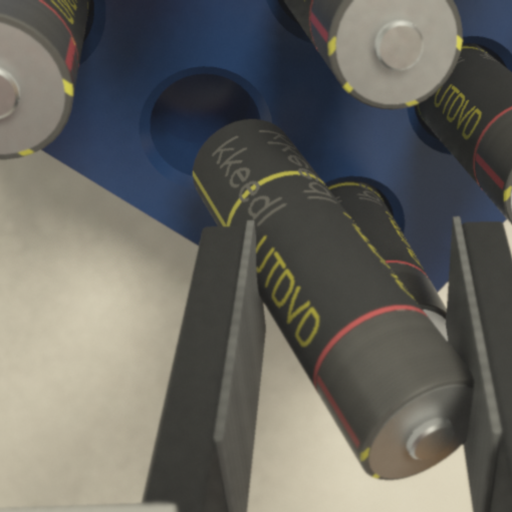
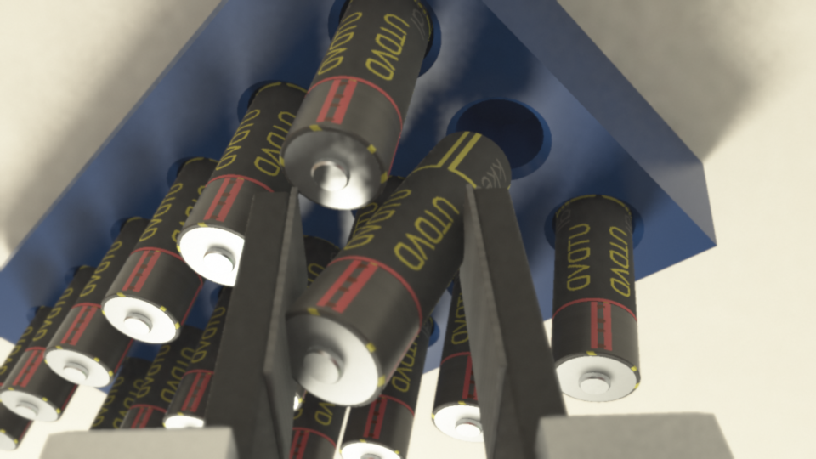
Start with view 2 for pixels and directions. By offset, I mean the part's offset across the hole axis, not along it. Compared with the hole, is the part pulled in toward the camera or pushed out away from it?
Pulled in
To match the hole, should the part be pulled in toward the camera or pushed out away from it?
Pushed out
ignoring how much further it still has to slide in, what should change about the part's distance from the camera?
make it farther
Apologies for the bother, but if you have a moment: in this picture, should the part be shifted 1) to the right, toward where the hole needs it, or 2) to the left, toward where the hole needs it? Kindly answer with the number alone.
1
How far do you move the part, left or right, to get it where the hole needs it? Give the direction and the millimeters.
3.9 mm right
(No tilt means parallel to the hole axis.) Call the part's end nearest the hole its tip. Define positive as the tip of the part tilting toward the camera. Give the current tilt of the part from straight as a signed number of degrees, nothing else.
-11
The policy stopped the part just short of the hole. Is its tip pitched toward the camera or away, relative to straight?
Its tip is pitched away from the camera.
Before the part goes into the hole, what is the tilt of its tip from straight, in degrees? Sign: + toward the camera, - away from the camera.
-11°
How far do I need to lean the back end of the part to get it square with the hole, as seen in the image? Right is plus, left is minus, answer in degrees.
14°
